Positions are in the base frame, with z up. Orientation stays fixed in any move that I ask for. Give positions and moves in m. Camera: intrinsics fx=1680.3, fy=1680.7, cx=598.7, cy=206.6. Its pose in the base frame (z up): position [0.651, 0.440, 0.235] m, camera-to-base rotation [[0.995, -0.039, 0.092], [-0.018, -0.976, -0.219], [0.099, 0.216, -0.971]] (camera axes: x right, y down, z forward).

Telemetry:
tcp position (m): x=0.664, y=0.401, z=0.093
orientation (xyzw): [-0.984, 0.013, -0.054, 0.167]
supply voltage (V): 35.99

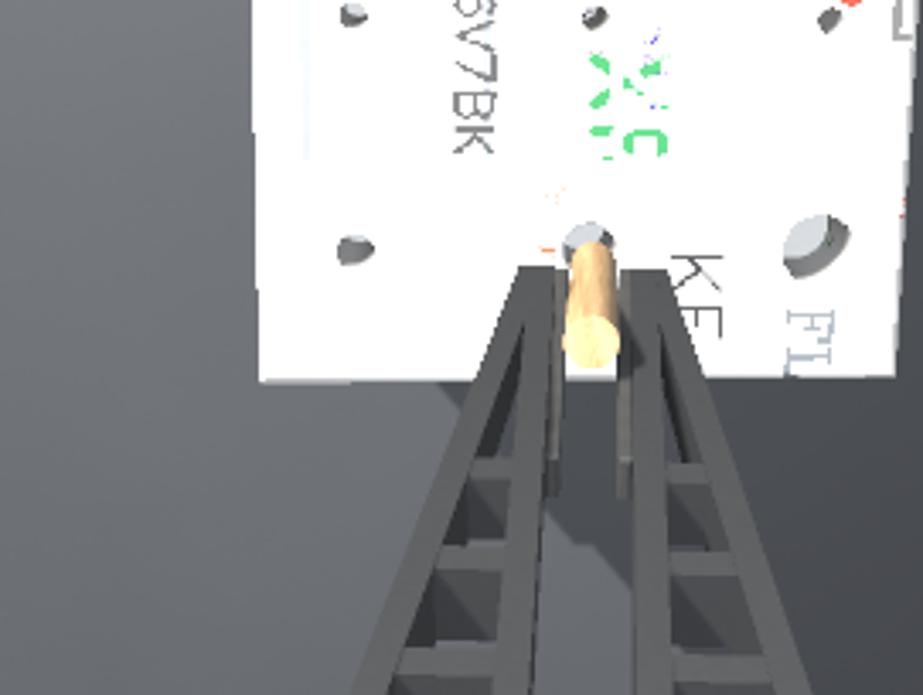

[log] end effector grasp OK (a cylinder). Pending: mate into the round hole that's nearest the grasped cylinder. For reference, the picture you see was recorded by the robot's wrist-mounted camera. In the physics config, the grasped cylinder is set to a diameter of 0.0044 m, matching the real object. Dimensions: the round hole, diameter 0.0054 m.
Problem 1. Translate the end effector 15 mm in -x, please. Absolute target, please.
x=0.649, y=0.401, z=0.093
